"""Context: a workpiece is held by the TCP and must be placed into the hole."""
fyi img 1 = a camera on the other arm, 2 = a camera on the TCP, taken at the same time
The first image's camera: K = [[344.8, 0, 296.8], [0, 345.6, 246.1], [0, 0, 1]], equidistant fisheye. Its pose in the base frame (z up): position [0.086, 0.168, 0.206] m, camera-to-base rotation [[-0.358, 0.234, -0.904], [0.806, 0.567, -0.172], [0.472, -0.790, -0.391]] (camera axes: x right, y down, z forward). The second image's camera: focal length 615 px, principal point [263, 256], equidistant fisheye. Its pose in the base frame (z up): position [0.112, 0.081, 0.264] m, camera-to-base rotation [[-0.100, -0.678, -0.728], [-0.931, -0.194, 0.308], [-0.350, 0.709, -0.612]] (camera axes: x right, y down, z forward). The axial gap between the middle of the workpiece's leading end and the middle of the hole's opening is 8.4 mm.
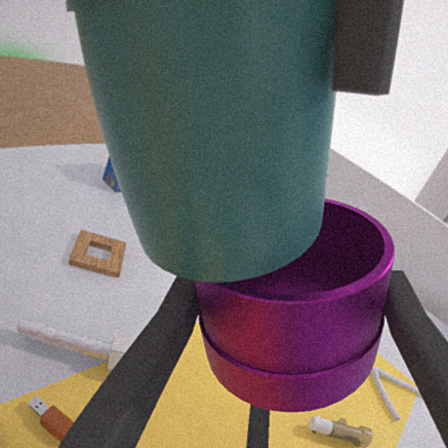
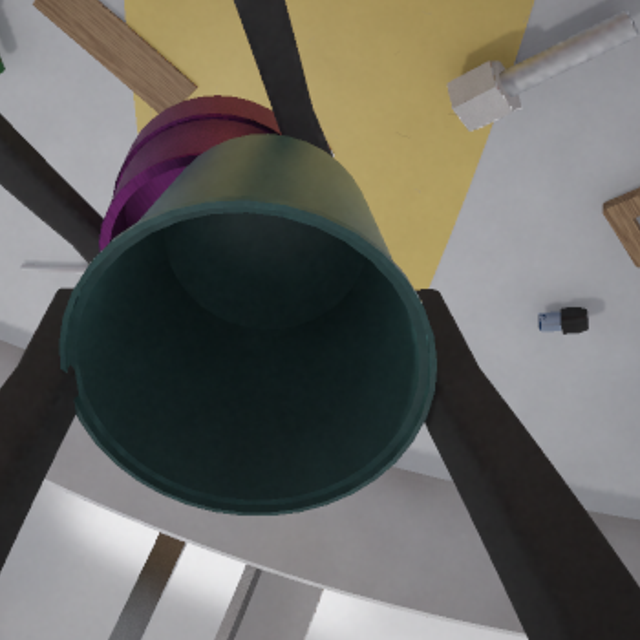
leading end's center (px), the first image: [229, 214]
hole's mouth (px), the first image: [292, 235]
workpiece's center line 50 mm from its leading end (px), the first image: [212, 37]
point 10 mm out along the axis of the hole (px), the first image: [292, 205]
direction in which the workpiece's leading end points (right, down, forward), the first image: [-0.02, 0.76, 0.65]
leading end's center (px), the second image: [265, 238]
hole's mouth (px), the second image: [211, 259]
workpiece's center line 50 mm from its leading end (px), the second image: [250, 340]
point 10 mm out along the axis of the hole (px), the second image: [209, 279]
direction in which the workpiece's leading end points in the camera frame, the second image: [0.06, -0.39, 0.92]
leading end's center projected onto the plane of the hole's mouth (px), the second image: [265, 222]
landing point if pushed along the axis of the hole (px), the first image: [231, 239]
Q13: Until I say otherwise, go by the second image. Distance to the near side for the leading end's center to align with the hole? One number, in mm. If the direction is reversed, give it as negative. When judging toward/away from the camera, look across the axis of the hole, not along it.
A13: -12
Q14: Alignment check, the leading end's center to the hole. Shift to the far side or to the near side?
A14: far side
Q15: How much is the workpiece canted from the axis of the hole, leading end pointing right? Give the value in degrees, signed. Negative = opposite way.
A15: 5
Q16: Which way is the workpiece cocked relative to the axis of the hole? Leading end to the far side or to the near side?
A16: far side
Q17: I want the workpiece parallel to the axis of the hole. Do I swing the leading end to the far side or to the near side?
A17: near side
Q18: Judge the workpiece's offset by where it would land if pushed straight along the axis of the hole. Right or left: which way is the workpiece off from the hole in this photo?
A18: It's off to the right.
